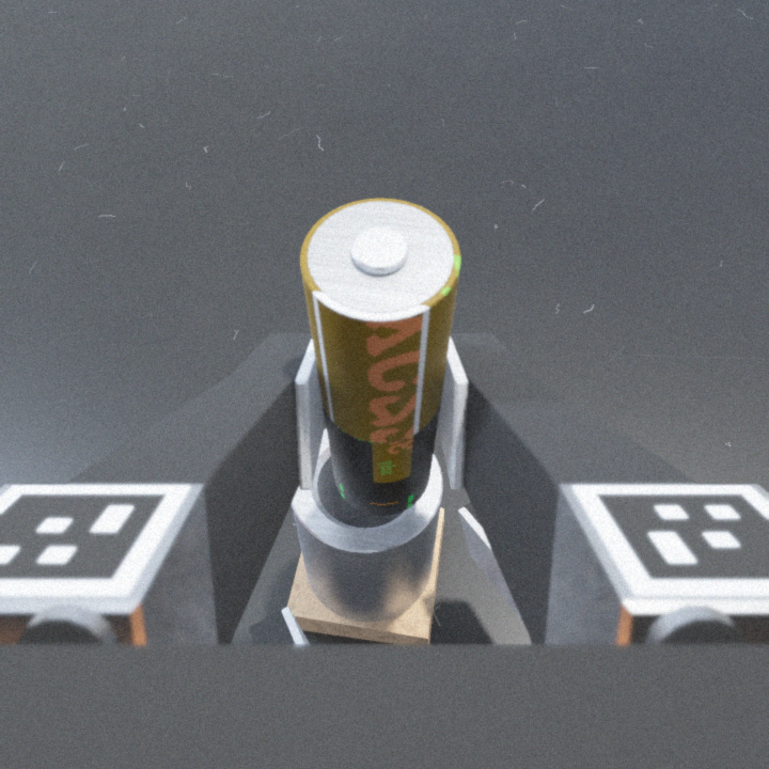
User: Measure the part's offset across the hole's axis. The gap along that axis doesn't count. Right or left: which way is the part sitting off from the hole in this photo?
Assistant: right

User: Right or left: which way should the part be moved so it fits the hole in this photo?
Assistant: left

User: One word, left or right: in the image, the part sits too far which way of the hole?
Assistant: right

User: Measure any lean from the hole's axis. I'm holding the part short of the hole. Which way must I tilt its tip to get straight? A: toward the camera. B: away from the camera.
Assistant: A

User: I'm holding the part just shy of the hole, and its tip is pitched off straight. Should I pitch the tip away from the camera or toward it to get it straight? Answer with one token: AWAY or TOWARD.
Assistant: TOWARD

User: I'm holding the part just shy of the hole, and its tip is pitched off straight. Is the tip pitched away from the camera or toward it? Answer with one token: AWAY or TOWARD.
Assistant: AWAY

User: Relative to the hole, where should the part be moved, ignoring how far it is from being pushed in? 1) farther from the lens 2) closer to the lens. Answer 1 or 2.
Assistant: 1

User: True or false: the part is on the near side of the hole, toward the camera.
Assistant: True
